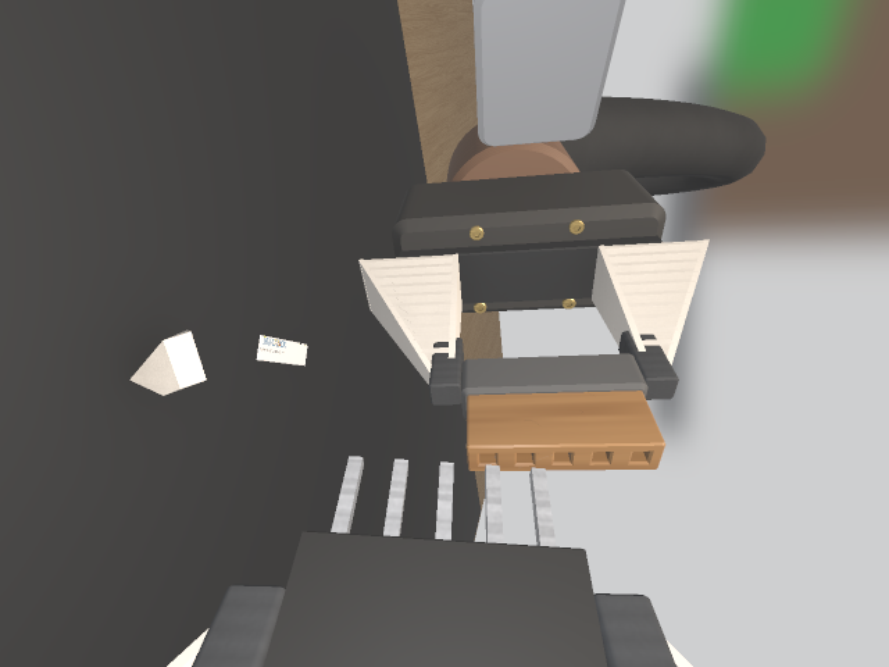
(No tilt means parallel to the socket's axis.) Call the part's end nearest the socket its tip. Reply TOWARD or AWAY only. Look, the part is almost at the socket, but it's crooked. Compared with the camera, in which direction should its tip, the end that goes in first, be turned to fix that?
AWAY

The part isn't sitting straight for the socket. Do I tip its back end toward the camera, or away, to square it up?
Toward

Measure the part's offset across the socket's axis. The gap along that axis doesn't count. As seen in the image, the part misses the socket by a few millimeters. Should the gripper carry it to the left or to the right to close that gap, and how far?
To the right, 22.3 mm

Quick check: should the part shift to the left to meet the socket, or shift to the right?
It should shift to the right.

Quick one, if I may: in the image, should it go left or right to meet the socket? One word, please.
right

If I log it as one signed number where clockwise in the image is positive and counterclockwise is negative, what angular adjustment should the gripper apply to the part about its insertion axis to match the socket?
-8°

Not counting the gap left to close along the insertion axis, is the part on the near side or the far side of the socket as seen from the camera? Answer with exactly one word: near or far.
near
